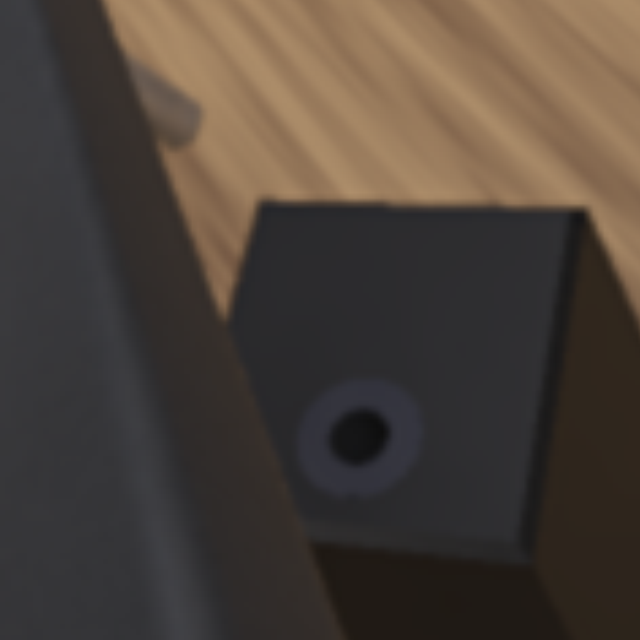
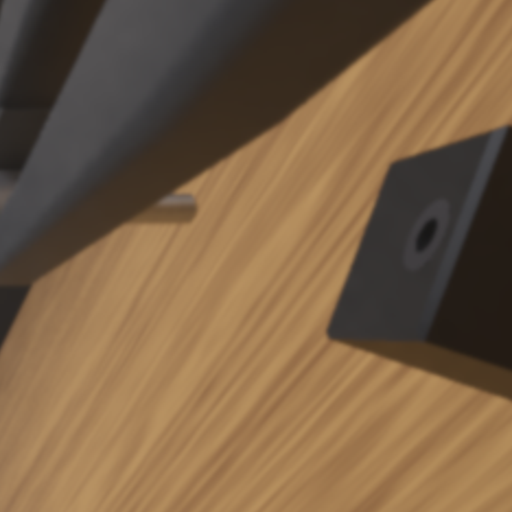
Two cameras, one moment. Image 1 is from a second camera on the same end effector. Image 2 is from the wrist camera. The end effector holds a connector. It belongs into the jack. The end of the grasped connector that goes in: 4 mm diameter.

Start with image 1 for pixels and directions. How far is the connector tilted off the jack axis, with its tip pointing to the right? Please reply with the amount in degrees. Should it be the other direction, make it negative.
22
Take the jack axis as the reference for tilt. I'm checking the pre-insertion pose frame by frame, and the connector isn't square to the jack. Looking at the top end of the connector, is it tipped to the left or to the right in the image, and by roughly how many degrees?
To the left, about 22°
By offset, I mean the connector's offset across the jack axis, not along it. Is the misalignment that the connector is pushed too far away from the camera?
Yes
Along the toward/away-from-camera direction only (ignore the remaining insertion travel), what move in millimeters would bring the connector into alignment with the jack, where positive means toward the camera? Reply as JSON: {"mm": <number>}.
{"mm": 7.8}
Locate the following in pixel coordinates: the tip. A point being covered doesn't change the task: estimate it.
(187, 128)
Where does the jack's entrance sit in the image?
(359, 436)
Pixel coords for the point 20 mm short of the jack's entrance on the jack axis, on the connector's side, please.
(259, 260)
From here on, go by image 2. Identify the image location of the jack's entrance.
(426, 235)
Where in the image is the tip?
(193, 208)
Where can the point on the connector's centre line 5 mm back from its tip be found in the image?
(156, 209)
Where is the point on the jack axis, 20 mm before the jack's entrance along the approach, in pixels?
(266, 183)
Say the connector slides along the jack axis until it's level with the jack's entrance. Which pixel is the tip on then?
(390, 273)
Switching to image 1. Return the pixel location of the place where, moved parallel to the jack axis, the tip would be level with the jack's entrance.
(316, 357)
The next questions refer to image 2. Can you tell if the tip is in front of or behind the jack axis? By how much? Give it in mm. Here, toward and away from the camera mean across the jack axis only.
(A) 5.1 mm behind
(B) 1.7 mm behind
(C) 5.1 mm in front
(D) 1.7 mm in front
A
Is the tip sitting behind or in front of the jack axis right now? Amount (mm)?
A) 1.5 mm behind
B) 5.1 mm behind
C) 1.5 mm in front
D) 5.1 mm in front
B
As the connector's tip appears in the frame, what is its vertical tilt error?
Tip tilted up
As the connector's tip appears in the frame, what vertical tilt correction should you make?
Tip tilted down
